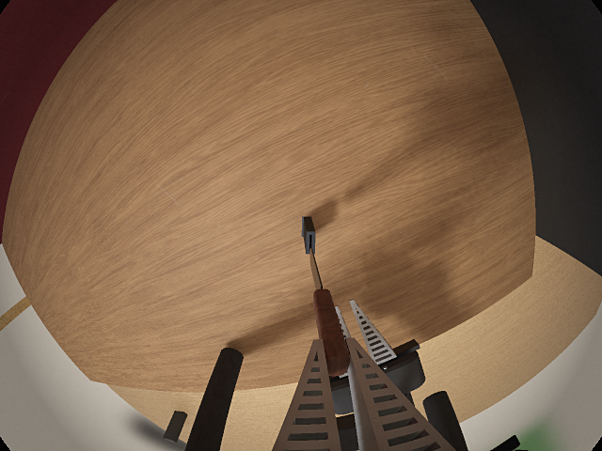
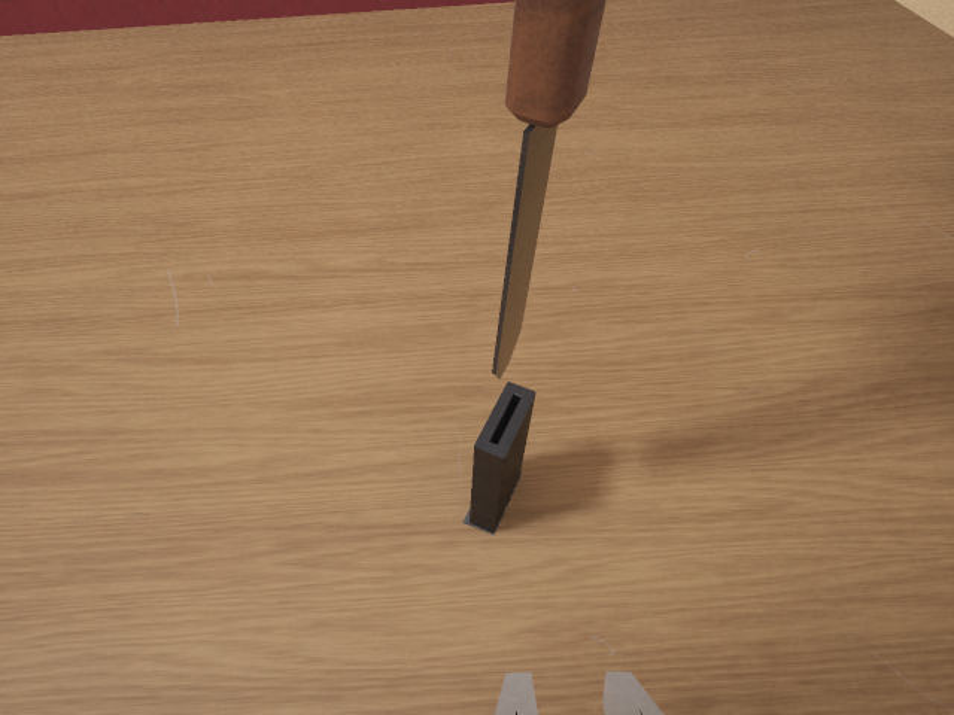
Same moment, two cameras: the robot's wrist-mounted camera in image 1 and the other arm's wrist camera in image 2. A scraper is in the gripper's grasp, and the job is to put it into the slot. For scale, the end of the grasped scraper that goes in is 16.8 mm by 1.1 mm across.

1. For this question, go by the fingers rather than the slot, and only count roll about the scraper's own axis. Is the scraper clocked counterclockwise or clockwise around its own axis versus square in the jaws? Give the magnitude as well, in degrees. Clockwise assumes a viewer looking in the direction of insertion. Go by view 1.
0°
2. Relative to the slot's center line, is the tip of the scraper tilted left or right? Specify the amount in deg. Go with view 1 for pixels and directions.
1° left
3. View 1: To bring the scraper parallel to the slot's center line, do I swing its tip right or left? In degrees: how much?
1° right
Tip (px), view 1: (310,252)
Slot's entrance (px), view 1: (310,243)
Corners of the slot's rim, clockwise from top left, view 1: (310,235), (312,235), (311,251), (309,251)
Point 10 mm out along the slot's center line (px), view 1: (311,247)
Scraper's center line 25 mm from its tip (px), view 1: (313,265)
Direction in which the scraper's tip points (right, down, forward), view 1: [-0.07, -0.32, 0.95]
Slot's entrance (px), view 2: (506,418)
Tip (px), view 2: (504,370)
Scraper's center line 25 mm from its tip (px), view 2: (514,300)
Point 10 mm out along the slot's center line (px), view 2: (509,397)
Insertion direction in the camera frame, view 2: [-0.04, 0.64, 0.77]
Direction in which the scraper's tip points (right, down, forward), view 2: [-0.06, 0.64, 0.77]
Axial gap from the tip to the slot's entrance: 20.8 mm
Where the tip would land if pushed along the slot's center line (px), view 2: (498,415)
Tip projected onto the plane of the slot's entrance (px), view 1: (308,243)
